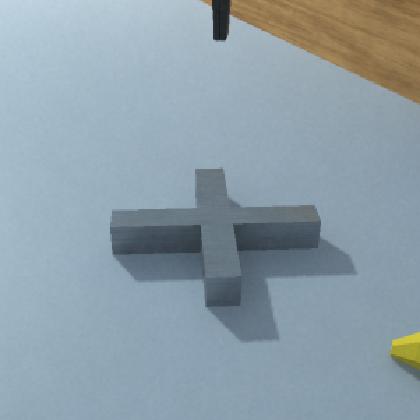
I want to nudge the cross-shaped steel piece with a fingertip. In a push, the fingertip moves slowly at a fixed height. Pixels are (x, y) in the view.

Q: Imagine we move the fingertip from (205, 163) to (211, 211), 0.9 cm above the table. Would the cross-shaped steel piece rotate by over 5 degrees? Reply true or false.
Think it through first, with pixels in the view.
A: In the view, it goes mostly down.
The center of mass is at (215, 229).
The push's line passes through the center of mass.
Pushing down, through the center of mass, slides it with almost no turn.
Answer: false
